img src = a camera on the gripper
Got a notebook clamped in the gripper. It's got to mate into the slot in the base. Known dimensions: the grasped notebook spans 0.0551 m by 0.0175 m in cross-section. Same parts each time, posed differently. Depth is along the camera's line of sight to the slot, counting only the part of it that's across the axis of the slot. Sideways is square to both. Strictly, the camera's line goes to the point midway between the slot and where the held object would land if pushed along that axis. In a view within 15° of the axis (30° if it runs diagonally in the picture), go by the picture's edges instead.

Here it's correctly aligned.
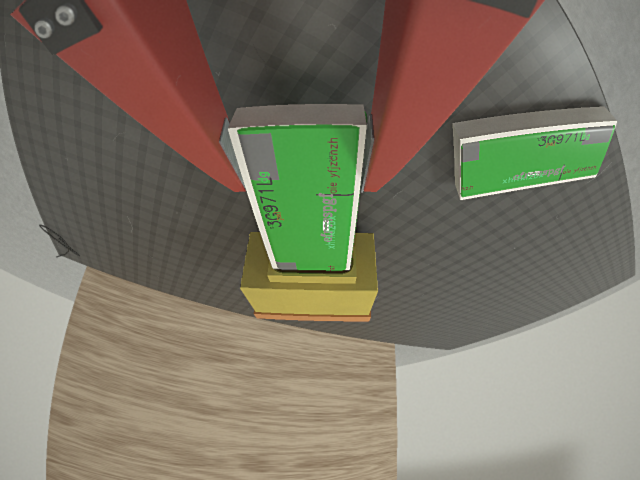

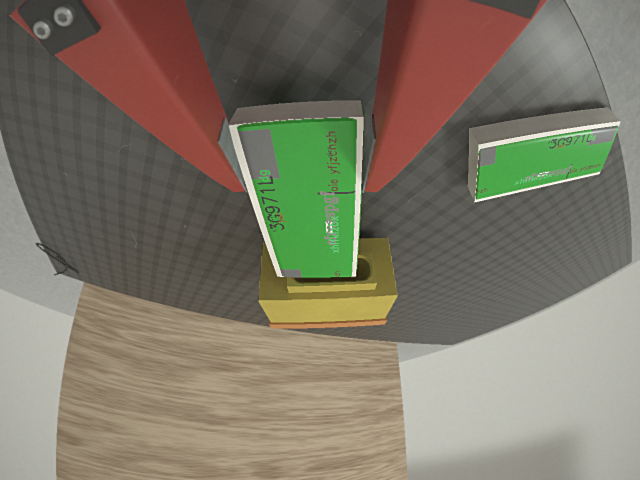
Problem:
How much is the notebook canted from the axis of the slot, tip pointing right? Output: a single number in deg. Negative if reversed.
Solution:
2.2
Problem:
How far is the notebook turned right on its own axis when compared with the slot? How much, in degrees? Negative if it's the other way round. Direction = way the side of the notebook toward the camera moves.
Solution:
-3.3
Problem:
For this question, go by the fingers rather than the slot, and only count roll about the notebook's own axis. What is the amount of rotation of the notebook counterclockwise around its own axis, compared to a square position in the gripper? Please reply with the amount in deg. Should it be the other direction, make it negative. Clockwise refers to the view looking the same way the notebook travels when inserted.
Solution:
-0.1

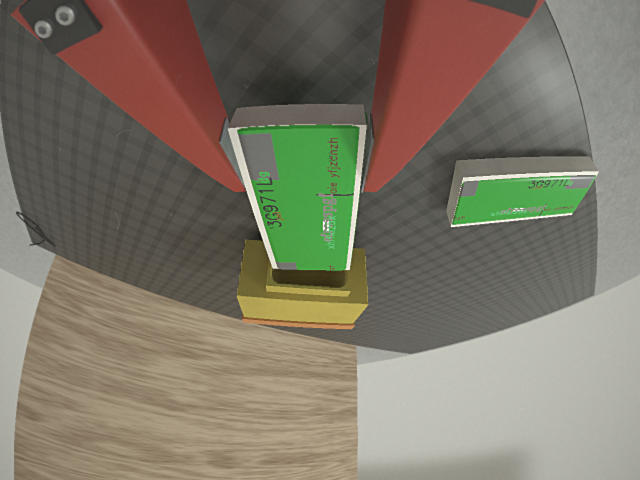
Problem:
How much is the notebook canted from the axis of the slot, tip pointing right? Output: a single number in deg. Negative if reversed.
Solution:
8.7
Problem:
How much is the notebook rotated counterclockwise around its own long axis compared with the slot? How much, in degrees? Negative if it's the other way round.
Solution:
-1.0
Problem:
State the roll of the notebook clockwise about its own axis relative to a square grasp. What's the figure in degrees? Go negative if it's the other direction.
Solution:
0.0

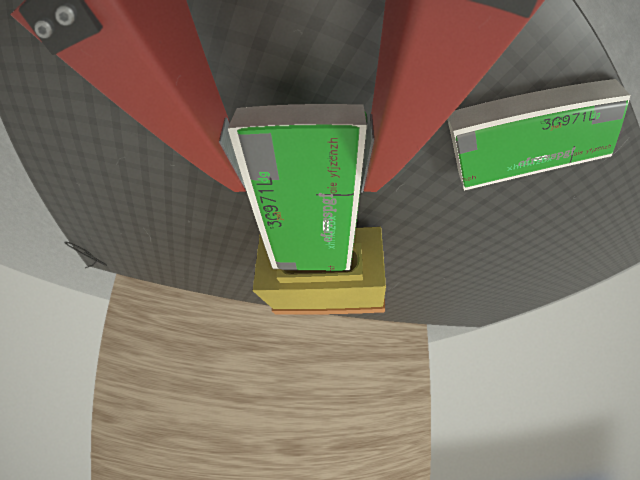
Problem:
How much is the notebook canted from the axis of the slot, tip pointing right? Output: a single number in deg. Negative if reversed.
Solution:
-8.7
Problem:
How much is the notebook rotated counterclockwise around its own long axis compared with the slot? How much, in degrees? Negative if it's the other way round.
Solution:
0.0
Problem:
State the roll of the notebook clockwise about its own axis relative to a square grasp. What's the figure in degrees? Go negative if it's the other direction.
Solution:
0.0

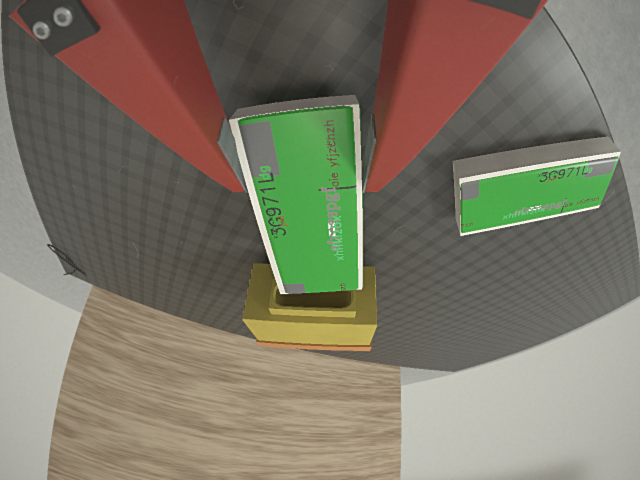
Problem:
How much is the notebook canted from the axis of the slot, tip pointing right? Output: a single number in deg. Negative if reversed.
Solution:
2.1
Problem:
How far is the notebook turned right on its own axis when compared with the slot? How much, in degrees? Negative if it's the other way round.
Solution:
3.9
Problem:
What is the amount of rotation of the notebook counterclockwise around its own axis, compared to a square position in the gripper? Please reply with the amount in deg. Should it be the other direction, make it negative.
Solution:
2.1

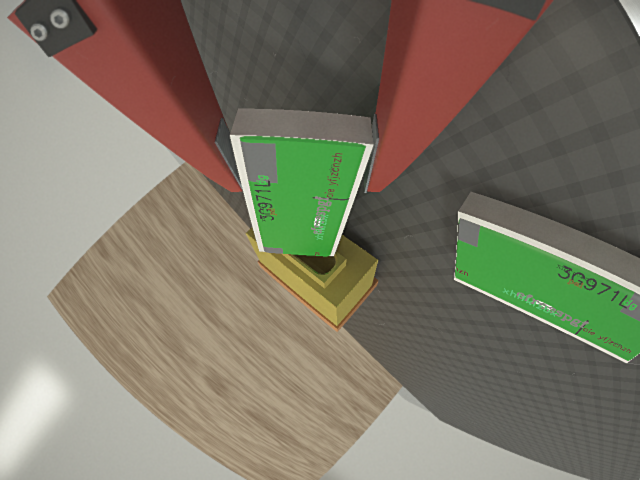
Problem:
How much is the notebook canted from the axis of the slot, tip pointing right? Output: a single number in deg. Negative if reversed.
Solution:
-6.5
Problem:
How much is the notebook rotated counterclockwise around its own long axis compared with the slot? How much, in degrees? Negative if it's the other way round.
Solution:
39.7
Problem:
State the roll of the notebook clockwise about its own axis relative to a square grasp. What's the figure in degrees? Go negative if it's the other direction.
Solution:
0.2
